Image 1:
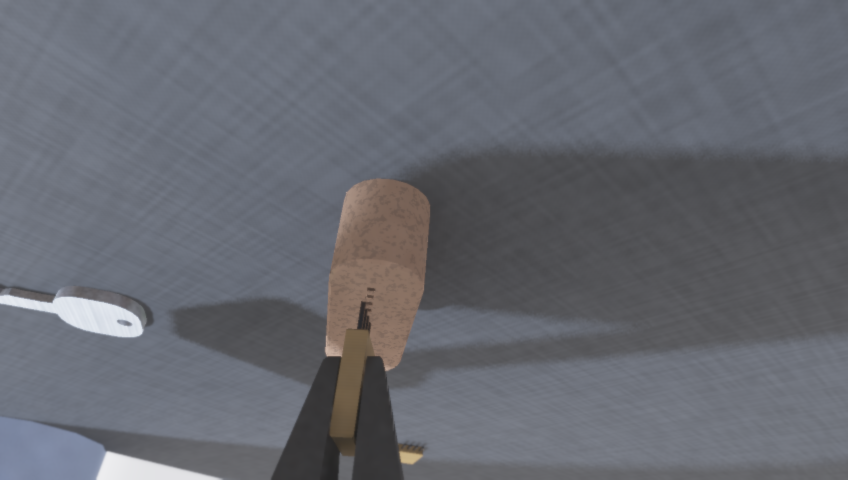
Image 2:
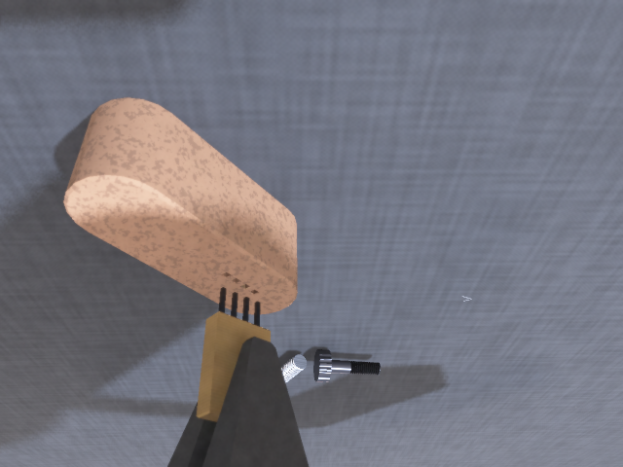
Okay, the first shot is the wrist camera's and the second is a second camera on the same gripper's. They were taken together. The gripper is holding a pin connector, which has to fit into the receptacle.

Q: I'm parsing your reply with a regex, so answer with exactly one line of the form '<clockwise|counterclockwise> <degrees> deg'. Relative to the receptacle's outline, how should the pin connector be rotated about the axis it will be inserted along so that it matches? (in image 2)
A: clockwise 11 deg

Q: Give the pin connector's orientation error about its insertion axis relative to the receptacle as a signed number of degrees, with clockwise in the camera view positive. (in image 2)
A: -11°

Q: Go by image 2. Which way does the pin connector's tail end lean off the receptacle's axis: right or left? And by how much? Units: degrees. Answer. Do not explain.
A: 0°

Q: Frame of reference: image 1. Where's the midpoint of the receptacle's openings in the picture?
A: [369, 300]

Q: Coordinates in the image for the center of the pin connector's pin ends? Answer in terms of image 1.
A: [366, 313]

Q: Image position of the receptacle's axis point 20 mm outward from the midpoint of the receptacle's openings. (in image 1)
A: [353, 414]

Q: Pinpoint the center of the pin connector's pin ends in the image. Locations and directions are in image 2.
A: [240, 295]

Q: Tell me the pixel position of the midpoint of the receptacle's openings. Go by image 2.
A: [240, 284]

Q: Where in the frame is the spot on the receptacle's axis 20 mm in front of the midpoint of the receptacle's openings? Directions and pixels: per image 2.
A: [234, 391]

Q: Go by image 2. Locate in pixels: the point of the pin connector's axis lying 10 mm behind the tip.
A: [237, 347]

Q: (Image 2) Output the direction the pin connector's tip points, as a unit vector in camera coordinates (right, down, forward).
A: [-0.03, -0.80, 0.60]

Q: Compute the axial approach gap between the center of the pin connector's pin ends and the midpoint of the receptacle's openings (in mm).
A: 2.5 mm

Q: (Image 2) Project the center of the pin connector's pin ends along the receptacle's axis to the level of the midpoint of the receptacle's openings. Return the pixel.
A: [241, 283]

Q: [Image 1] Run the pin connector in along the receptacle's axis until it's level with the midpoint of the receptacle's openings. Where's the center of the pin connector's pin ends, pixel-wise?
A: [368, 300]
